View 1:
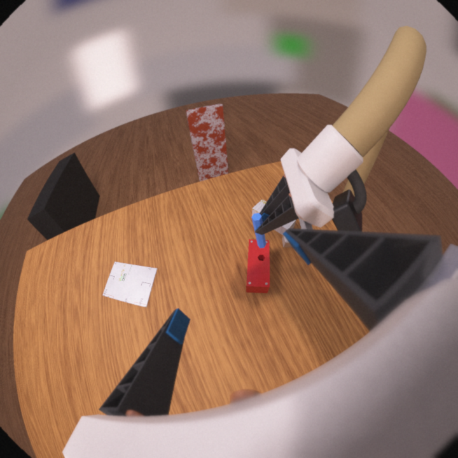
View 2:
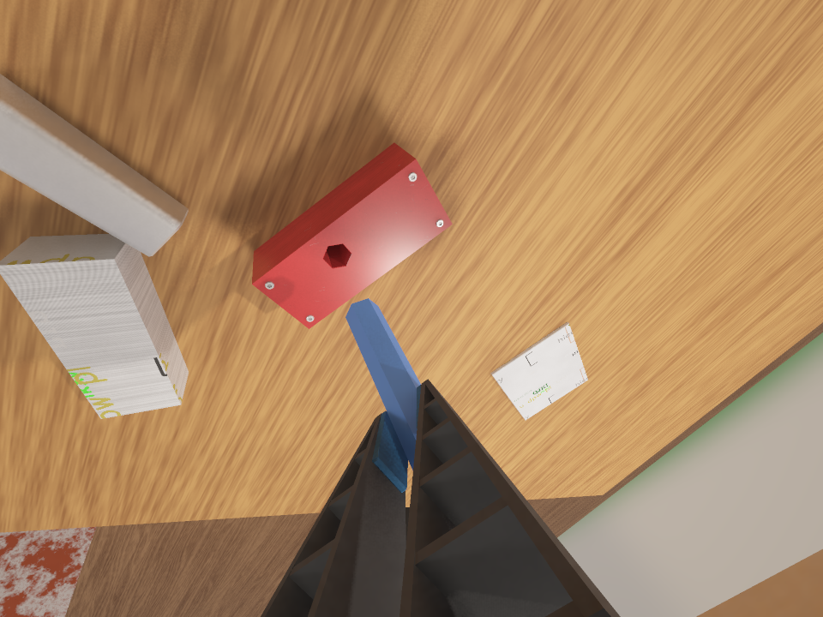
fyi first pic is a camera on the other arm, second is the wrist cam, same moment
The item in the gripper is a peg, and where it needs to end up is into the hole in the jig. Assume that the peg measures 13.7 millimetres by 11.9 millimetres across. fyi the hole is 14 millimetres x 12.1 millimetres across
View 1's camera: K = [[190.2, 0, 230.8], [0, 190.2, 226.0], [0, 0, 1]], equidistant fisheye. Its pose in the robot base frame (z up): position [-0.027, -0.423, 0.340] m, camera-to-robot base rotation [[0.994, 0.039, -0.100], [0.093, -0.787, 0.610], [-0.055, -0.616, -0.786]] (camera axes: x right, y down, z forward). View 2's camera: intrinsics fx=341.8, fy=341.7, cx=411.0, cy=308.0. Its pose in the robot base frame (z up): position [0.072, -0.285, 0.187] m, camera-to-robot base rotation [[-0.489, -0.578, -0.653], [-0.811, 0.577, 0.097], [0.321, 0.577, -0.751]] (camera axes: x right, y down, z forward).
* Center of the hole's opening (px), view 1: (261, 257)
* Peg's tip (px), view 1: (261, 245)
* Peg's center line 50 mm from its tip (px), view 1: (258, 226)
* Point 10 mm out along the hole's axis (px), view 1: (261, 254)
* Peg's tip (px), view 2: (361, 311)
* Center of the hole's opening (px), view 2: (337, 256)
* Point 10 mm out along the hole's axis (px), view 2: (340, 266)
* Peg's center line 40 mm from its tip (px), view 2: (402, 392)
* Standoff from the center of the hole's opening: 44.7 mm
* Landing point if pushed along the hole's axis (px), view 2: (342, 258)
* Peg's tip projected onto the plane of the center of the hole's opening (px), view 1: (259, 258)
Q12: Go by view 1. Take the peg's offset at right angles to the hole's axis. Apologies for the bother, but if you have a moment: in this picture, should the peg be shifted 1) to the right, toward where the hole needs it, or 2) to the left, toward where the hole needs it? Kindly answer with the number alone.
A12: 1
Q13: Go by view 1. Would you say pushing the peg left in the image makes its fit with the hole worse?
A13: Yes
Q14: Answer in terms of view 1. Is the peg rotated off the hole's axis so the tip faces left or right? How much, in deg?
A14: Right, 10°
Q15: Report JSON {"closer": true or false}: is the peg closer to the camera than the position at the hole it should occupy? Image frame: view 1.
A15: {"closer": true}
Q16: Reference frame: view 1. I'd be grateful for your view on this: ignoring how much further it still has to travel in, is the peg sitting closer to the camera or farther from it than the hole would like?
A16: closer
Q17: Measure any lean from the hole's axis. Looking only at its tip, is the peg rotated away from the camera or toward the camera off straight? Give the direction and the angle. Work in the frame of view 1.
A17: Away from the camera, 2°
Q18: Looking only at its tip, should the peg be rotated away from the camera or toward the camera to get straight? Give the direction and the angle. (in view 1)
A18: Toward the camera, 2°
